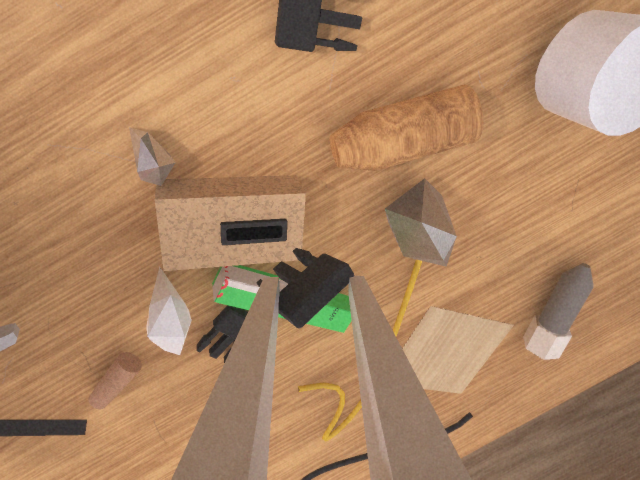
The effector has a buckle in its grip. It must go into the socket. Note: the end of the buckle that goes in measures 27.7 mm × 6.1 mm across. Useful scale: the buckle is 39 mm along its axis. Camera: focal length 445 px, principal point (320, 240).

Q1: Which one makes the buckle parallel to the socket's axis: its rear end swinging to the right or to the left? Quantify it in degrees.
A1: left, 19°
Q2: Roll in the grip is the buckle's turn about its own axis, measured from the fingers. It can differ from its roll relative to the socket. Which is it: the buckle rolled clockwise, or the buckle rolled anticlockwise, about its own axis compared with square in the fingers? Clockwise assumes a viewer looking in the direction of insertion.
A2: anticlockwise
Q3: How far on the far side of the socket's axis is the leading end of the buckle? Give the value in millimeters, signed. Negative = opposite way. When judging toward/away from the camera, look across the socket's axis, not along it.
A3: 1
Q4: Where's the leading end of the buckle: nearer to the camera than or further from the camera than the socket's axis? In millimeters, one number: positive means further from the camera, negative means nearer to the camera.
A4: 1
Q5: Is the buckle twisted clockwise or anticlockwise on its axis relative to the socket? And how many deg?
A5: anticlockwise, 31°
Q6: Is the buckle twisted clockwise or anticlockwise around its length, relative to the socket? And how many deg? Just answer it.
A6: anticlockwise, 31°
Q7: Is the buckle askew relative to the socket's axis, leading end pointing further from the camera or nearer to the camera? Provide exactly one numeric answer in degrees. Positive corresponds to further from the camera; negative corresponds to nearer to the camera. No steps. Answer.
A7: 13
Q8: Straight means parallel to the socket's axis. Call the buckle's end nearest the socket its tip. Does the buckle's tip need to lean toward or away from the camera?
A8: It needs to lean toward the camera.
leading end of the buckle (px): (280, 269)
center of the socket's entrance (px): (254, 233)
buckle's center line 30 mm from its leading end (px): (312, 288)
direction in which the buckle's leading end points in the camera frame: [-0.51, -0.21, 0.83]
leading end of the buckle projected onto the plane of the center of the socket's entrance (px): (268, 231)
